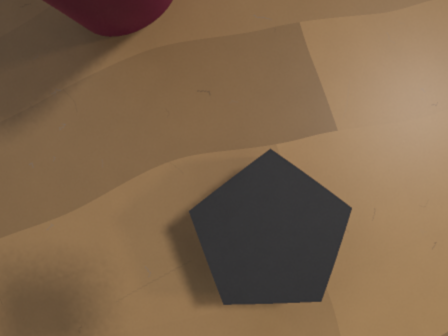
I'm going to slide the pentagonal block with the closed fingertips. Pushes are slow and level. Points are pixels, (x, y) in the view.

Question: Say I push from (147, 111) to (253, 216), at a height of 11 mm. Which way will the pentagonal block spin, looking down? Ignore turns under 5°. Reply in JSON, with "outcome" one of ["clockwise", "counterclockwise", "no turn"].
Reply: {"outcome": "no turn"}
